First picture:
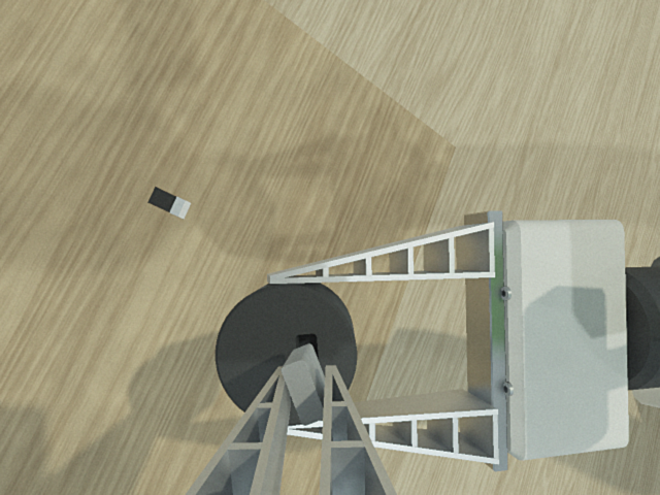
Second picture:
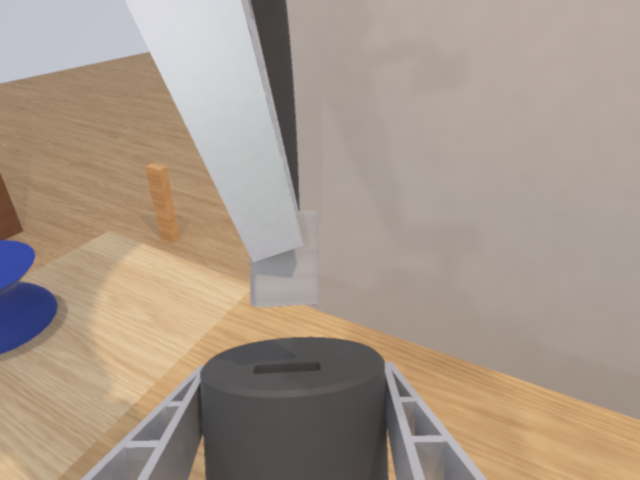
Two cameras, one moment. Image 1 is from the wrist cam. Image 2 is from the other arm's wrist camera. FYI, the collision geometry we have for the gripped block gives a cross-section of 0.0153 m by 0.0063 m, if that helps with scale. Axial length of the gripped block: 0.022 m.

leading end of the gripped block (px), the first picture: [310, 371]
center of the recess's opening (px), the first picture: [307, 358]
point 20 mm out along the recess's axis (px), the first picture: [303, 376]
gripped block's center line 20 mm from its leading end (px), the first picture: [303, 391]
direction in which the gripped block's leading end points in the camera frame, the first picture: [0.05, 0.02, 1.00]
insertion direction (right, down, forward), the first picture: [0.02, -0.01, 1.00]
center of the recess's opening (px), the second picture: [287, 367]
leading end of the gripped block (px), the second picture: [284, 303]
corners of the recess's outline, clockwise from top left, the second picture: [255, 365], [319, 361], [321, 370], [252, 374]
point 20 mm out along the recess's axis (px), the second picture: [283, 284]
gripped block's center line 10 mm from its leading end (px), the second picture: [284, 261]
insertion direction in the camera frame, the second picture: [0.04, 1.00, 0.04]
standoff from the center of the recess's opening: 15.7 mm
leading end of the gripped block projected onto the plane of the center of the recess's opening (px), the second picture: [287, 370]
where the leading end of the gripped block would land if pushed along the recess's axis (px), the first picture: [313, 358]

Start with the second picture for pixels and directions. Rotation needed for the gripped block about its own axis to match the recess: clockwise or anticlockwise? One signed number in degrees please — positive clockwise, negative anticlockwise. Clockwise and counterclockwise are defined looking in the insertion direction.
16.9

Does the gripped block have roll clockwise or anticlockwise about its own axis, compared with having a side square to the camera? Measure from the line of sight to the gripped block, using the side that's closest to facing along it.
anticlockwise

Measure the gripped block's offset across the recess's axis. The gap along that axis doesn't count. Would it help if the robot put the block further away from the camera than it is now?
Yes

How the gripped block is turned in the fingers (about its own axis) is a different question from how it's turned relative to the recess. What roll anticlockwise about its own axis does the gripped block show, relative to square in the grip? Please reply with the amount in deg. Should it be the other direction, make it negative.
20.0
